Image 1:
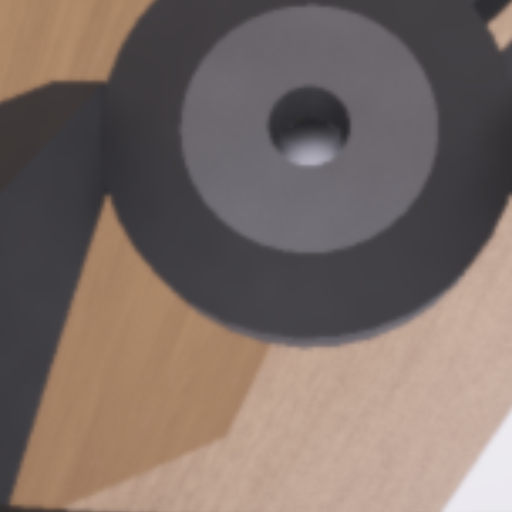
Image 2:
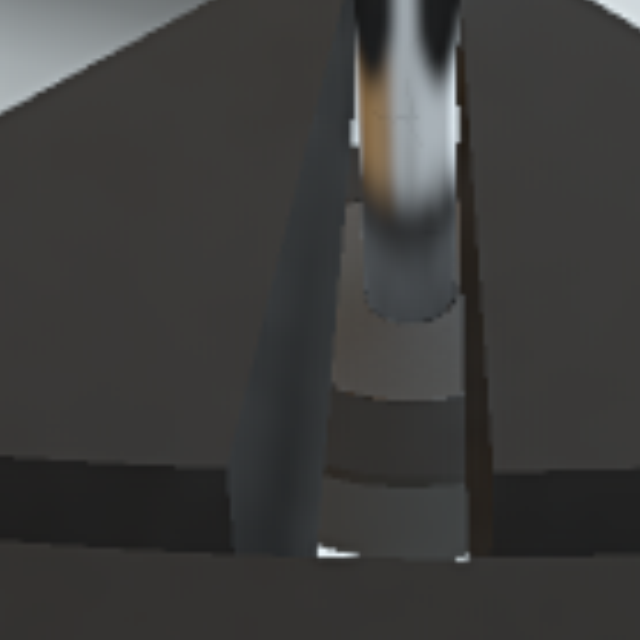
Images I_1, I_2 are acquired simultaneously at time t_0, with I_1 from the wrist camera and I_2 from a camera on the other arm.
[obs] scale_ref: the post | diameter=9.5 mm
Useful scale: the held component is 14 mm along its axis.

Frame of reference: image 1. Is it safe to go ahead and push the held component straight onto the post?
Yes. It's lined up and straight, so push it straight on.
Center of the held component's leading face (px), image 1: (311,154)
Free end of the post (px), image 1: (310,154)
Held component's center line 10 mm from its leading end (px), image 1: (309,134)
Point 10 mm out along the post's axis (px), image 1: (308,133)
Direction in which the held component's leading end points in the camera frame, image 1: [-0.01, 0.38, 0.93]
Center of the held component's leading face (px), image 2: (411,291)
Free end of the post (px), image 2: (409,290)
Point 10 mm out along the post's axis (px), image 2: (410,350)
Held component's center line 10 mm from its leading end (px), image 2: (412,351)
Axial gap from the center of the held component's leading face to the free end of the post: 0.2 mm
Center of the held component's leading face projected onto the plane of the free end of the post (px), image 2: (411,289)
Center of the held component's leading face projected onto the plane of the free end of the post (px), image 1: (311,155)

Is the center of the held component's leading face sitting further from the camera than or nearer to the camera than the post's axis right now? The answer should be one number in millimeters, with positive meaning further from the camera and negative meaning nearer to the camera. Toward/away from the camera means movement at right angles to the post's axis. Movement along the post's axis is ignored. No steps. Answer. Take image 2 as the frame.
0.0
